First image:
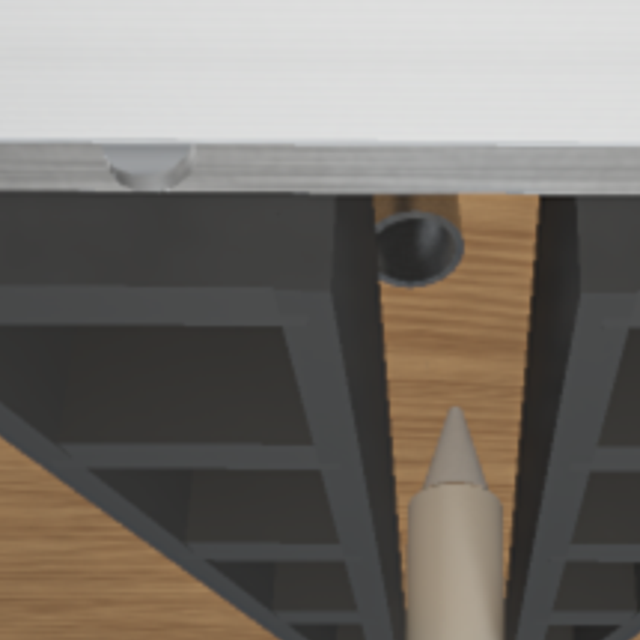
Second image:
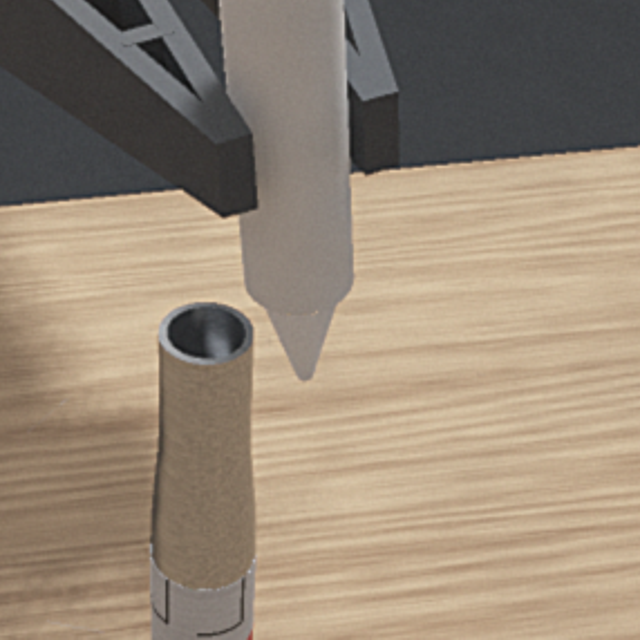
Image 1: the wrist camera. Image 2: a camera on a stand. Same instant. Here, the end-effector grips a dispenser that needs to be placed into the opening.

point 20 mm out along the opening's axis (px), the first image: (424, 365)
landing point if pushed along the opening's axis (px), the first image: (449, 358)
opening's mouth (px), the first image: (412, 251)

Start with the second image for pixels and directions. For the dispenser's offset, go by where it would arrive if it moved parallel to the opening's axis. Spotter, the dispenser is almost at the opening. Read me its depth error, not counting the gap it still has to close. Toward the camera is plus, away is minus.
+20.5 mm

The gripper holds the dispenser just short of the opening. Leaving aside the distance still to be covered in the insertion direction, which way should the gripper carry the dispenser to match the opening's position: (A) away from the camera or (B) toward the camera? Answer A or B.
A
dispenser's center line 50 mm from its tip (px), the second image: (286, 84)
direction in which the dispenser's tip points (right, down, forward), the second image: [0.11, 0.82, 0.57]

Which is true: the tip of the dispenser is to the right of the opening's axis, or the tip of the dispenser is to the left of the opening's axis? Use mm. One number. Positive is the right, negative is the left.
14.8

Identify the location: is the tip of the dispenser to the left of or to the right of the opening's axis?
right
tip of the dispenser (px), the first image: (455, 411)
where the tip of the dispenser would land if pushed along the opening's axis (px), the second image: (301, 429)

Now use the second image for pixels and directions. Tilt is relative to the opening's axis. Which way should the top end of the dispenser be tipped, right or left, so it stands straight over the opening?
It should be tipped right.

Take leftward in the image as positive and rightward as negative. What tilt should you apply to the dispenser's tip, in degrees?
5°
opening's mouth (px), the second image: (206, 332)
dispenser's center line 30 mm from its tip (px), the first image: (455, 577)
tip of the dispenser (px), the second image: (304, 375)

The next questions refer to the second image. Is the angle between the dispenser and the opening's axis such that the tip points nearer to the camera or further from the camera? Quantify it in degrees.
further, 2°
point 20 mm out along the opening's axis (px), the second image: (207, 229)

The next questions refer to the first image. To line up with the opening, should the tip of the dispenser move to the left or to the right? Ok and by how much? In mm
left, 3.9 mm

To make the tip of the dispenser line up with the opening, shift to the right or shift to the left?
left
